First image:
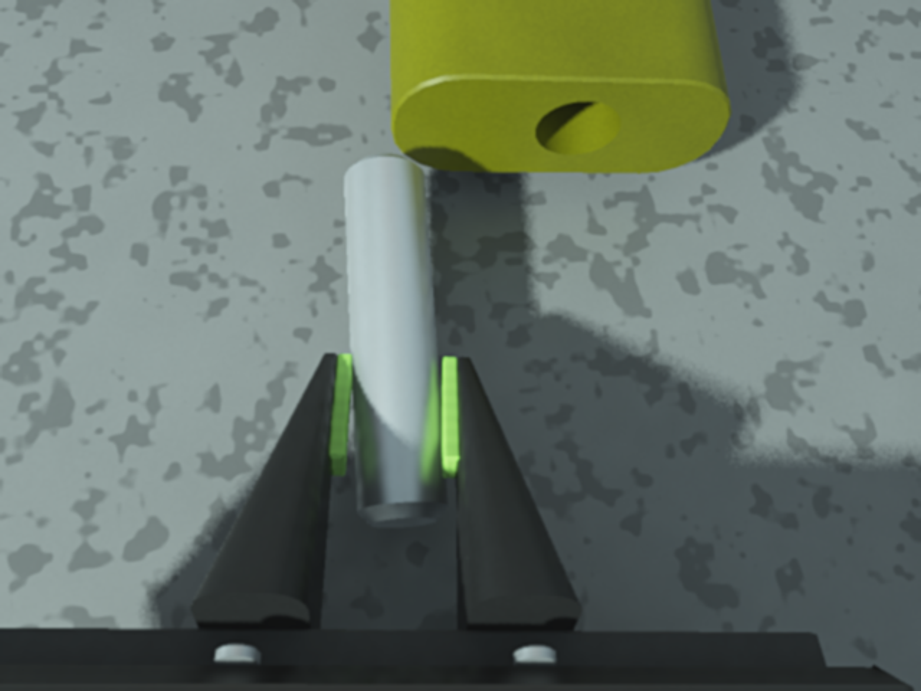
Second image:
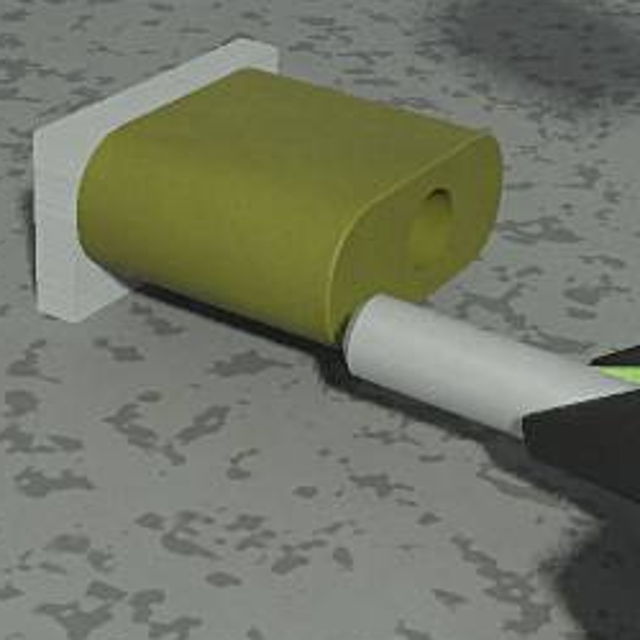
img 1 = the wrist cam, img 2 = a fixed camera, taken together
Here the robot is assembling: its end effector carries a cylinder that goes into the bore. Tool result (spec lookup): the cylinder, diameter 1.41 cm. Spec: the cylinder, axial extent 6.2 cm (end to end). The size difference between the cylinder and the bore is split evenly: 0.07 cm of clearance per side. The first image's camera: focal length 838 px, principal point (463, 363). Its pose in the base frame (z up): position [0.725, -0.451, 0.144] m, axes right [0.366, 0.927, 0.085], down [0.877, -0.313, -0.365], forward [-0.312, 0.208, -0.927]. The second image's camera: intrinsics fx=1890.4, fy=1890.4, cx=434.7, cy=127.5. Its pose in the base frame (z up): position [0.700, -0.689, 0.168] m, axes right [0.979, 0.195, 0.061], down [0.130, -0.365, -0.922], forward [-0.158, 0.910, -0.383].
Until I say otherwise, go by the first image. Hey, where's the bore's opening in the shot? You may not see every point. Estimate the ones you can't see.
(577, 129)
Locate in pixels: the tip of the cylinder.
(384, 169)
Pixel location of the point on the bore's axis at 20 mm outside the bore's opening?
(588, 226)
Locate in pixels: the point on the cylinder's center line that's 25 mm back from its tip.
(391, 299)
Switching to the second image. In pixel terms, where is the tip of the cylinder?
(359, 330)
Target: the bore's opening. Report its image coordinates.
(431, 229)
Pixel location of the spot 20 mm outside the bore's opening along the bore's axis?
(529, 260)
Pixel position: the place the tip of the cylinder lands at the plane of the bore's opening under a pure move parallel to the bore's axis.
(323, 318)
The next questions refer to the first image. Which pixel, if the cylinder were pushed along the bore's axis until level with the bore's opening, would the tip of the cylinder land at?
(384, 136)
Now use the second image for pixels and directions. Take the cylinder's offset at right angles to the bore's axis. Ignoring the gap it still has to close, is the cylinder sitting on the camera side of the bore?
Yes
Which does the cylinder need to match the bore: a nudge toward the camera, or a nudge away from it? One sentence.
It needs a nudge away from the camera.
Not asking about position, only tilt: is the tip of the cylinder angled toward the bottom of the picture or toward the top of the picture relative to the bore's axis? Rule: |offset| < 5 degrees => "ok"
ok
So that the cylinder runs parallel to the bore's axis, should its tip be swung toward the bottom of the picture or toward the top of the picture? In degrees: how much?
down, 1 degree
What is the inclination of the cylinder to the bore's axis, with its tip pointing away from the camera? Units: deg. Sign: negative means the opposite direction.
-3
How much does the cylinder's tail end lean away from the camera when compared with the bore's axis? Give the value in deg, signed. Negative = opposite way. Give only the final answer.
+3
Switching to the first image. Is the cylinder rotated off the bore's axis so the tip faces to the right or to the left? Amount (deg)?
left, 2 degrees
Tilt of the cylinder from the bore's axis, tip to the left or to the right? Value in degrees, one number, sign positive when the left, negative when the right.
+2
